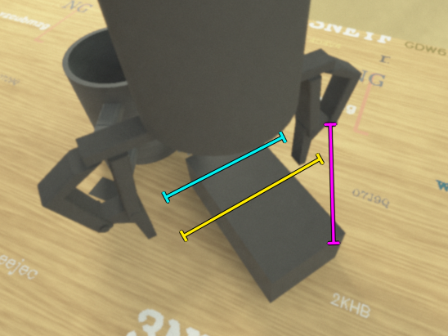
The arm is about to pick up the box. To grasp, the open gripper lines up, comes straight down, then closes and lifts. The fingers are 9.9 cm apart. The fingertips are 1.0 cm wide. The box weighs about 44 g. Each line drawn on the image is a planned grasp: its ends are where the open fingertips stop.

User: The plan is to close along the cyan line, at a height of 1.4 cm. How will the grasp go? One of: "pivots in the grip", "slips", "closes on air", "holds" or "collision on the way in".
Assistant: holds
